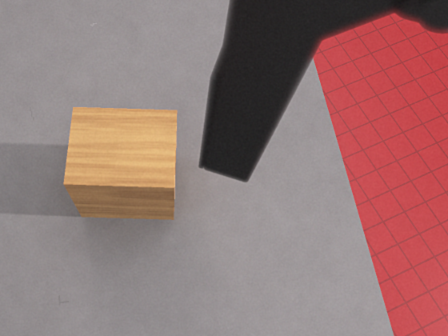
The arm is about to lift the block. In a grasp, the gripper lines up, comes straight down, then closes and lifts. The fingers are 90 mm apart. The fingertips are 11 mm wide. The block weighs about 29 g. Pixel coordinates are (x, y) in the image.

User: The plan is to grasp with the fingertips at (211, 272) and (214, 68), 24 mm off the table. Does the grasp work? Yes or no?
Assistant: No
